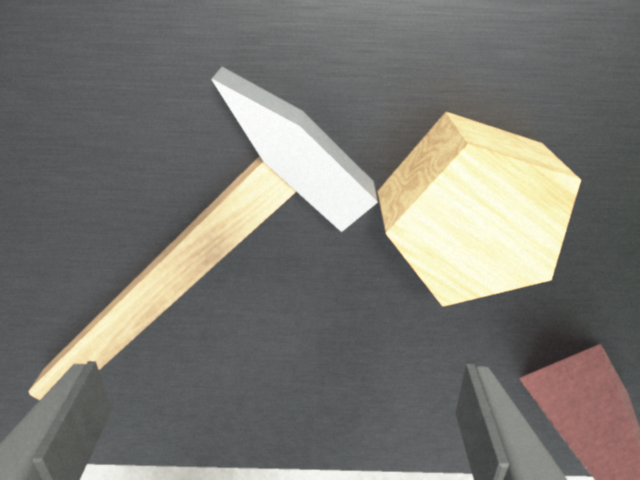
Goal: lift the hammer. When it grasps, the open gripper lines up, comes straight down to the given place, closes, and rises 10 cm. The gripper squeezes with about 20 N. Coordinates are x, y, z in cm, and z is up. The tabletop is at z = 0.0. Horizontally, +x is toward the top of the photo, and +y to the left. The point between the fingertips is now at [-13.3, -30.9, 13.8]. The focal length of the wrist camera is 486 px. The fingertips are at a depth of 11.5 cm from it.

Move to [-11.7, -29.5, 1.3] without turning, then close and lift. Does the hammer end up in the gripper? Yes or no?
Yes

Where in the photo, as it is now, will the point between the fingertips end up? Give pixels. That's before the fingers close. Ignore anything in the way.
[271, 139]

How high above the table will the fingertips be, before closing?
1.3 cm

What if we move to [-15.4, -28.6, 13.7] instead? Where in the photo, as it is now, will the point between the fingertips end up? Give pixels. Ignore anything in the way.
[200, 438]

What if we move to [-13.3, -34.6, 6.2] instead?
[399, 226]

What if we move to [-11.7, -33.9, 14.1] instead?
[416, 347]

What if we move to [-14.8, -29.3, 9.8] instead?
[244, 323]
